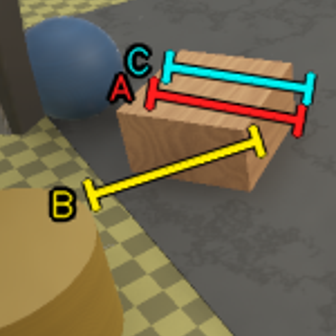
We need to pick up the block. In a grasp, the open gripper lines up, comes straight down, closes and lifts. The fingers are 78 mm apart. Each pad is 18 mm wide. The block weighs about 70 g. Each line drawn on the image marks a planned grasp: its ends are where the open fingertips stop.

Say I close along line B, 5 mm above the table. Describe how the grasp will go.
A finger hits the block on the way in.
